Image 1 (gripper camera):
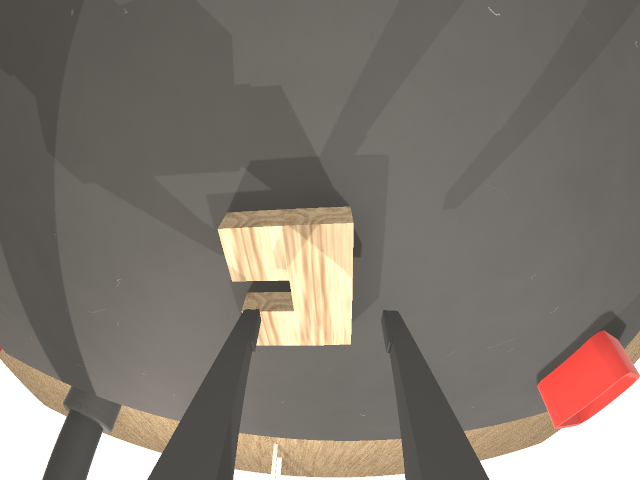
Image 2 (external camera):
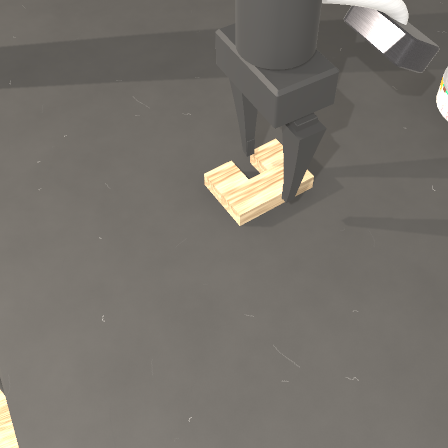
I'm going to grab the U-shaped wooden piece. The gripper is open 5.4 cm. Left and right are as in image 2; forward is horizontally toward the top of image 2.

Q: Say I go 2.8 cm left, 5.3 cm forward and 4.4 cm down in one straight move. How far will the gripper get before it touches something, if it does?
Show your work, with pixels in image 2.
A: Path of the gripper's tip: [267, 175] to [233, 165]
Height above the table: 2.6 cm to -1.8 cm
After 2.1 cm, a finger hits the U-shaped wooden piece at [278, 191].
Answer: About 2.1 cm
